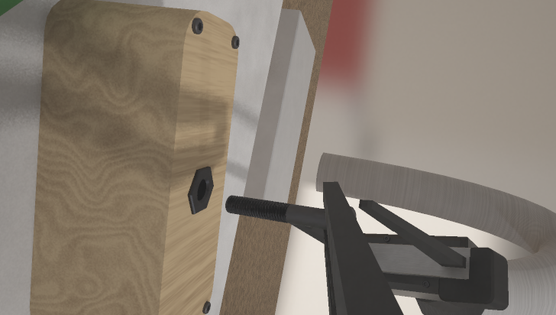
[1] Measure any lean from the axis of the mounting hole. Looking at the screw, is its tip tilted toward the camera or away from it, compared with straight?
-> away
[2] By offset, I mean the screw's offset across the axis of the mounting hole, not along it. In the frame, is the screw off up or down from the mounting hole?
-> down
